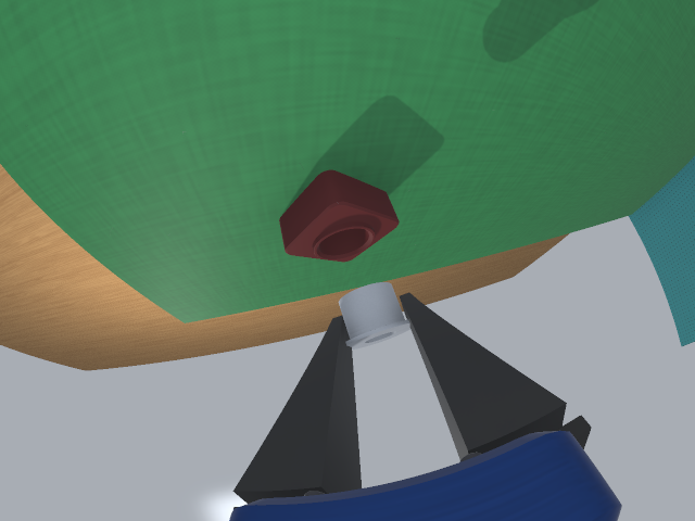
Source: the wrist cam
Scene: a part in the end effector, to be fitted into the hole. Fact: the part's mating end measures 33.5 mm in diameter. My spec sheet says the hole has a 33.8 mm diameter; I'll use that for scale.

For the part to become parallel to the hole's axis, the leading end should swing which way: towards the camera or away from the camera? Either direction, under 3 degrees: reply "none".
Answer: none
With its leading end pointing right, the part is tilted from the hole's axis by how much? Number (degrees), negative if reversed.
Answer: -2
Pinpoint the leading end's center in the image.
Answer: (365, 294)
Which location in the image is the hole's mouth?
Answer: (345, 245)
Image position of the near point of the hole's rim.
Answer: (341, 232)
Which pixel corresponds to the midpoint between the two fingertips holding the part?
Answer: (374, 314)
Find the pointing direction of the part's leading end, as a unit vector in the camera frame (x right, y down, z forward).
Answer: [-0.29, -0.86, 0.41]
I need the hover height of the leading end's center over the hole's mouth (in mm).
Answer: 36.0 mm
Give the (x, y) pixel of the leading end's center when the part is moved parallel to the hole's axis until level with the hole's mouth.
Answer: (349, 243)
